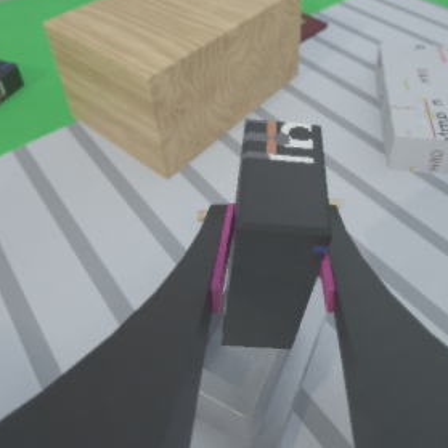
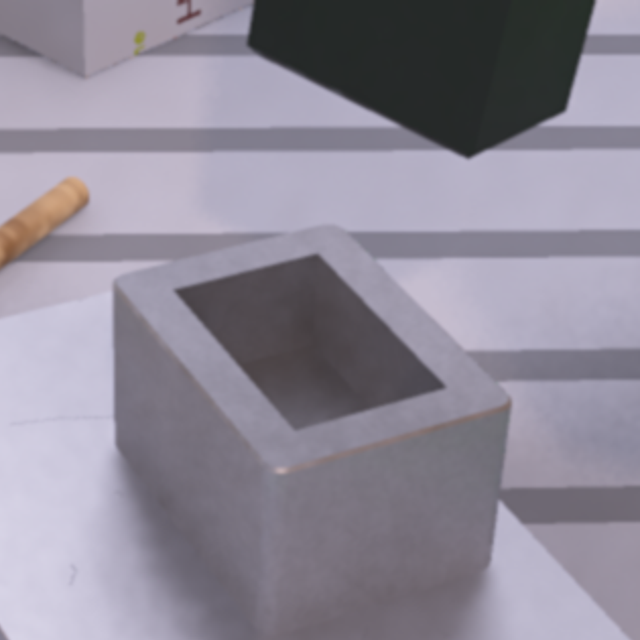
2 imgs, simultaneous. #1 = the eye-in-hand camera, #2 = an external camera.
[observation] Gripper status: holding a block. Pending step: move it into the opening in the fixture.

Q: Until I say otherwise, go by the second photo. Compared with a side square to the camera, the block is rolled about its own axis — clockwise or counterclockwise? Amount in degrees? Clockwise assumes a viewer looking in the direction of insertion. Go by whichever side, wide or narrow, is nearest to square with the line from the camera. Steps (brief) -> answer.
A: Across its bottom, its midline runs from (303, 38) to (510, 138)
Square to the camera, that would run from (278, 59) to (530, 115)
So it's rolled about 30° clockwise
Answer: Clockwise, 30°
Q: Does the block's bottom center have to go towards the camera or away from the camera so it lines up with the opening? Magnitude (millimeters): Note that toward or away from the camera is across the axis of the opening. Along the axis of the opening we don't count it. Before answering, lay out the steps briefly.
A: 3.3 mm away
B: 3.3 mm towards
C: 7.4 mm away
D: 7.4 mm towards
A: The second photo: bottom at (404, 87), opening at (306, 337)
The first photo: bottom at (257, 292), opening at (236, 327)
Let g be the gap along the axis, d the offset away from the second photo's camera, and s the offset to the right in the second photo
s ≈ 8.1 mm
In the second photo it looks 24.7 mm out along the axis: 0.83 g + 0.56 d - 0.01 s = 24.7
In the first photo it looks 6.4 mm across the axis (right is positive): 0.91 d + 0.42 s = 6.4
Solving: g = 27.6 mm, d = 3.3 mm
Answer: B
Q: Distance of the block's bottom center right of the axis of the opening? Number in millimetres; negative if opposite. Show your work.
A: Bottom at (404, 87), opening at (306, 337)
Gap along the axis ≈ 27.6 mm
Pushed straight in, it lands at (384, 325)
Its miss has a component of 76.9 px right
Scale that way ≈ 9.44 px/mm
Offset = 76.9 / 9.44 = 8.1 mm
Answer: 8.1
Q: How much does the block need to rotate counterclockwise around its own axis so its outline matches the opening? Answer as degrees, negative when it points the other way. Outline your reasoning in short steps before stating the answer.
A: Across its bottom, its midline runs from (303, 38) to (510, 138)
Matched to the opening, that would run from (342, 30) to (471, 148)
So it's rolled about 25° counterclockwise
Answer: -25
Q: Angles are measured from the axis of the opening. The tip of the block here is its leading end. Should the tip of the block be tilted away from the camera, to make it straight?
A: Yes
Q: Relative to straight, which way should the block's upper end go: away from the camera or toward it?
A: Its upper end should go toward the camera.
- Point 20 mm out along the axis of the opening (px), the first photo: (232, 290)
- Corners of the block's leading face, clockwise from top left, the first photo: (232, 246), (285, 249), (286, 346), (225, 343)
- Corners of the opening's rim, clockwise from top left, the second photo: (172, 289), (317, 253), (447, 387), (294, 430)
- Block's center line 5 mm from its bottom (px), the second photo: (415, 39)
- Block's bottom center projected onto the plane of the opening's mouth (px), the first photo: (259, 344)
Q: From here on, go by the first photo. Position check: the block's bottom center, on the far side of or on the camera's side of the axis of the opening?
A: Camera's side
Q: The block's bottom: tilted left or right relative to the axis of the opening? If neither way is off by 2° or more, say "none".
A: Left
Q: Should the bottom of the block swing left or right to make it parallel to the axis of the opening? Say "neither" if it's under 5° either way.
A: Right
